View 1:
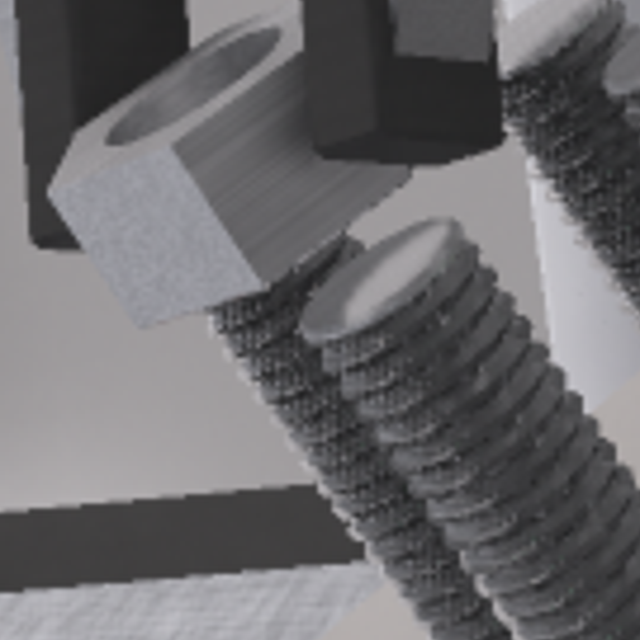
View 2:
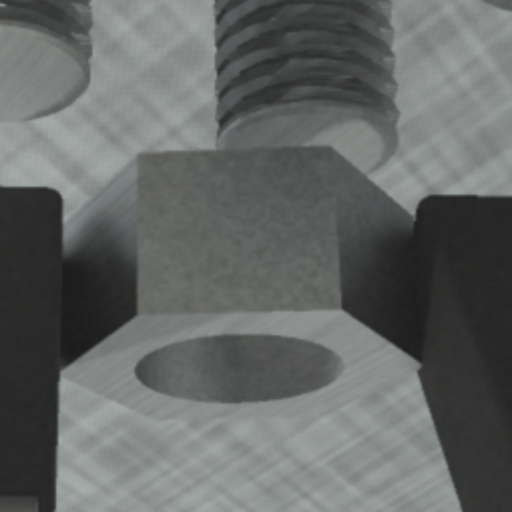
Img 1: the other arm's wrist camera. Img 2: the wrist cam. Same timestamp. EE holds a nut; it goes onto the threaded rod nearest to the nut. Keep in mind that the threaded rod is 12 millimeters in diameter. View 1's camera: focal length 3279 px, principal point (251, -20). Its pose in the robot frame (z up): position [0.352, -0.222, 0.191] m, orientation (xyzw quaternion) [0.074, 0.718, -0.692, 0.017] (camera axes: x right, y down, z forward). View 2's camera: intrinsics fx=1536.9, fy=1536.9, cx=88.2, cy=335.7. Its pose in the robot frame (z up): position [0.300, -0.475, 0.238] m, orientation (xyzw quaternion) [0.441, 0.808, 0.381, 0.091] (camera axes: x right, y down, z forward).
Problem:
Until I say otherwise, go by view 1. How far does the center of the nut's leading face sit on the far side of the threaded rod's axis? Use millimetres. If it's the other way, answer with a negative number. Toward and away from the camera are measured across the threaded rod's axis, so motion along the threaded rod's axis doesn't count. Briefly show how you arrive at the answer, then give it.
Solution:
View 1: leading end at (285, 223), threaded rod at (377, 272)
View 2: leading end at (234, 217), threaded rod at (307, 152)
Let g be the gap along the axis, d the offset away from view 1's camera, and s the offset to the right in view 1
s ≈ -2.9 mm
In view 1 it looks 5.6 mm out along the axis: 0.96 g + 0.28 d = 5.6
In view 2 it looks -4.7 mm across the axis (right is positive): -0.67 d + 0.74 s = -4.7
Solving: g = 4.7 mm, d = 3.8 mm
=> 3.8
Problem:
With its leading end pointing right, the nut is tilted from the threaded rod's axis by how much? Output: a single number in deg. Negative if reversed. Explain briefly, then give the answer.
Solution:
Leading end at (285, 223)
10 mm back along its center line: (195, 88)
If it were straight, that would be at (192, 91)
The difference has a component of 3.8 px right
At about 16.72 px/mm, that's 3.8 / 16.72 = 0.2 mm
Its rear end leans asin(0.2 / 10) = 1° that way, so its leading end points left
=> -1
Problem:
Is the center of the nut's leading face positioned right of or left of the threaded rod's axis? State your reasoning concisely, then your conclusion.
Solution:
Leading end at (285, 223), threaded rod at (377, 272)
Gap along the axis ≈ 4.7 mm
Pushed straight on, it lands at (327, 285)
Its miss has a component of 47.8 px left
Scale that way ≈ 16.64 px/mm
Offset = 47.8 / 16.64 = 2.9 mm
=> Left
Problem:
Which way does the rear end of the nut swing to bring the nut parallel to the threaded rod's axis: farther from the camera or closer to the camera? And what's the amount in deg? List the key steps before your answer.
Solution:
Leading end at (285, 223)
10 mm back along its center line: (195, 88)
If it were straight, that would be at (192, 91)
The difference has a component of 0.4 px farther from the camera
At about 3.49 px/mm, that's 0.4 / 3.49 = 0.1 mm
Its rear end leans asin(0.1 / 10) = 1° that way, so its leading end points closer to the camera
=> 1° closer
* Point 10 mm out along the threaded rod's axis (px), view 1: (284, 138)
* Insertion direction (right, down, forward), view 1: [0.55, 0.81, 0.19]
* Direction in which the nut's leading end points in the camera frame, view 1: [0.53, 0.83, 0.18]
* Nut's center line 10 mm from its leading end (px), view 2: (238, 367)
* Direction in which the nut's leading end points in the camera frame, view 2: [0.01, -0.94, 0.35]
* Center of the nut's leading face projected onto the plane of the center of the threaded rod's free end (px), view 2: (232, 150)
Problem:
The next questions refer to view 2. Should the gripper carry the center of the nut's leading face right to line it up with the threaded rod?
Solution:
Yes
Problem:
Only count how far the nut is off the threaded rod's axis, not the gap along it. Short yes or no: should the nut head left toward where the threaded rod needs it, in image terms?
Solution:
No
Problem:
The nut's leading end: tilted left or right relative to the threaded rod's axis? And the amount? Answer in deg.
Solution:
0°
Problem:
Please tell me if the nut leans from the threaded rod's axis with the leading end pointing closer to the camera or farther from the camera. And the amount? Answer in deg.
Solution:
1° farther
